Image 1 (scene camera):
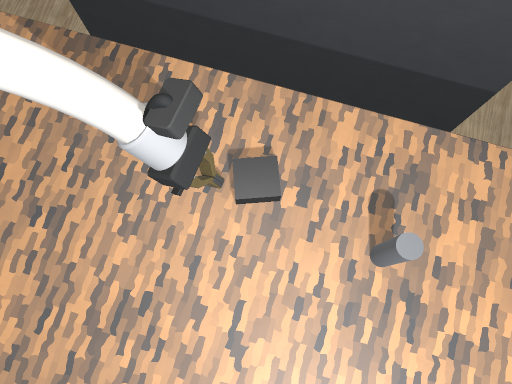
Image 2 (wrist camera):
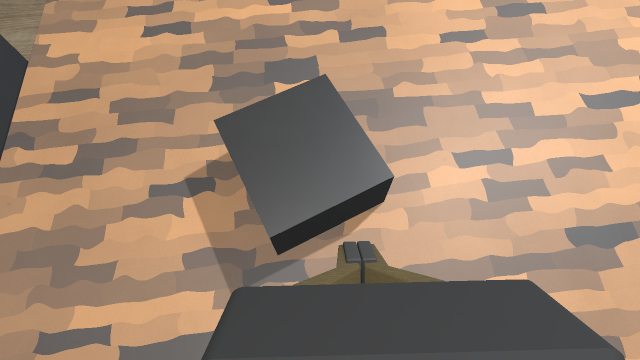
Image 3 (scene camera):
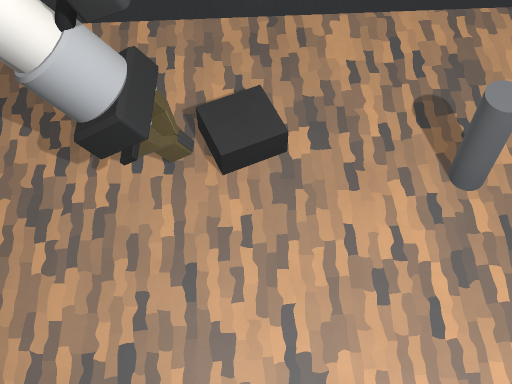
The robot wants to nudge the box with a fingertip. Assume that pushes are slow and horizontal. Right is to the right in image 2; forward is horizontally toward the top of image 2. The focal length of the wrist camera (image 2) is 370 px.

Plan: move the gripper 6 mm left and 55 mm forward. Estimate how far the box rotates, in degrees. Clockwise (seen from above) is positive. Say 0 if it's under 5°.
-36
